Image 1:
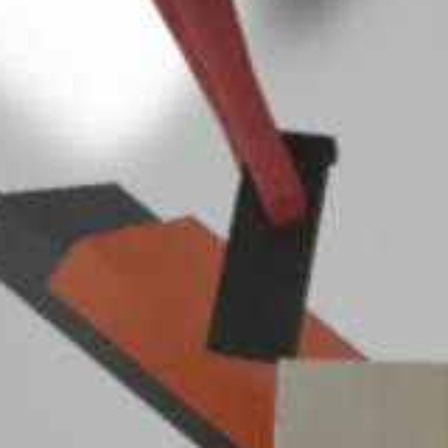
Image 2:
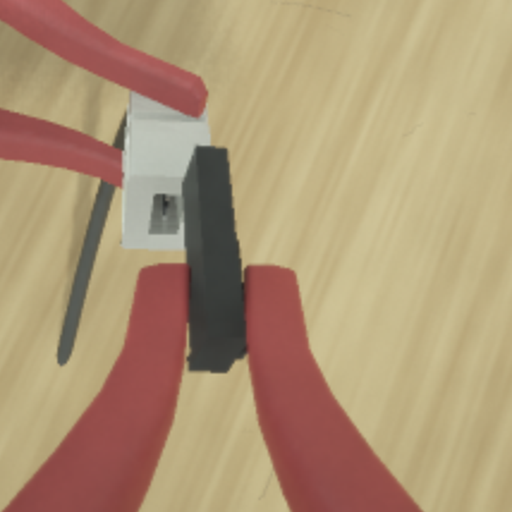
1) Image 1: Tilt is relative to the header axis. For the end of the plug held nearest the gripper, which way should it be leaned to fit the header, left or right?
left
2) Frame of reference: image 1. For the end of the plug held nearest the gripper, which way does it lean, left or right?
right
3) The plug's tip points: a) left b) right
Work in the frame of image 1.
a
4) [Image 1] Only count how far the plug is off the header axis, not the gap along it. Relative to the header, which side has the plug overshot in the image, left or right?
Left
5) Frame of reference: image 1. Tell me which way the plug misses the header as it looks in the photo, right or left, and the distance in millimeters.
Left, 13.9 millimeters
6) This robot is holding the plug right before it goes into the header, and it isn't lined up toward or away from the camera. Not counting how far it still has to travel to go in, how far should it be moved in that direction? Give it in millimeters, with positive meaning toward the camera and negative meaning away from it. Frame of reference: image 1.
+5.3 mm
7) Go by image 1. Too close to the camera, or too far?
Too far.
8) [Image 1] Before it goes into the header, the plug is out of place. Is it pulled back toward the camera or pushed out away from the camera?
Pushed out
